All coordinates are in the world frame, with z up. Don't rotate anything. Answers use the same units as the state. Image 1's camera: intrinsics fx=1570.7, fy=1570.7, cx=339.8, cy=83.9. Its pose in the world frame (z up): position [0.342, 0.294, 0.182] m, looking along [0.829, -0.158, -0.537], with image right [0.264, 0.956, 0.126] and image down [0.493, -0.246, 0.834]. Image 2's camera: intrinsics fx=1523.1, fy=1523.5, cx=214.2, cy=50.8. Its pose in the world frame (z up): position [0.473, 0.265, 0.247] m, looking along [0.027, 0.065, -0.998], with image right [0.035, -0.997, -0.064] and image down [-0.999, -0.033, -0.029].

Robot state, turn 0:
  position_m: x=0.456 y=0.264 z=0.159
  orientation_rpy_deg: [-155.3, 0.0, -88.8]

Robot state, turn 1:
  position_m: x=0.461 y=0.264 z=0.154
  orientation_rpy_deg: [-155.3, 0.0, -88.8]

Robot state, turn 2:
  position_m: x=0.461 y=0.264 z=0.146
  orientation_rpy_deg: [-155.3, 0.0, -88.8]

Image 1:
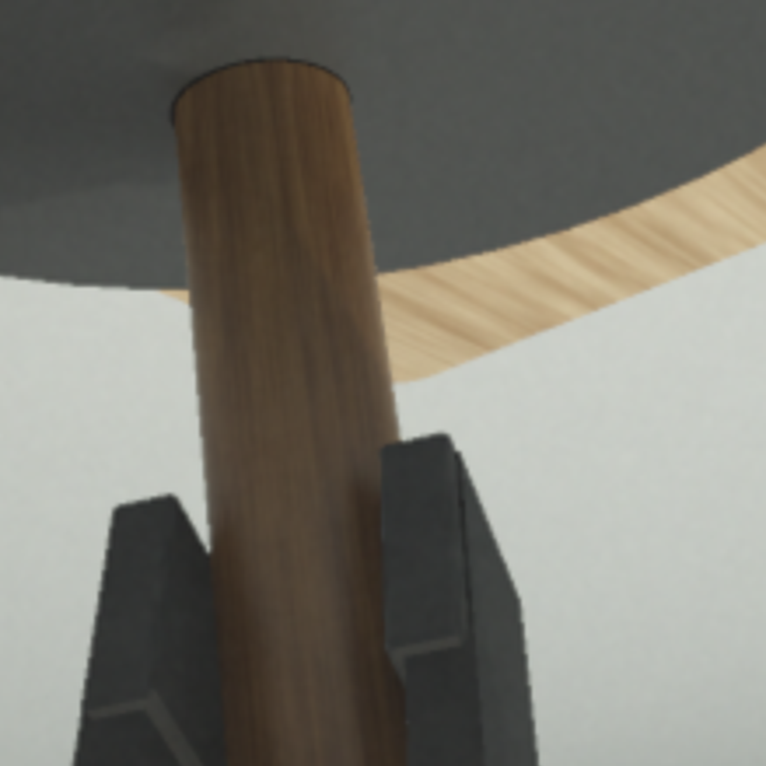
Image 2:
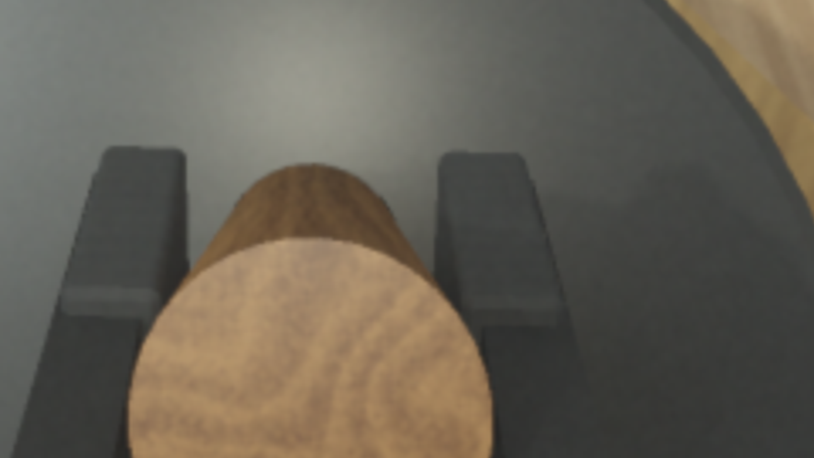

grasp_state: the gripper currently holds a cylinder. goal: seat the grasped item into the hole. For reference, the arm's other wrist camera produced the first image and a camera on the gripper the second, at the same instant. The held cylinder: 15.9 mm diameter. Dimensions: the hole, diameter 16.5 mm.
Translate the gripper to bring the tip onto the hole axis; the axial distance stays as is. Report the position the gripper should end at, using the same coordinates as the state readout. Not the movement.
x=0.461 y=0.264 z=0.146

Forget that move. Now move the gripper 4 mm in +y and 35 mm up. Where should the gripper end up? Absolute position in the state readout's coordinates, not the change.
x=0.461 y=0.268 z=0.181
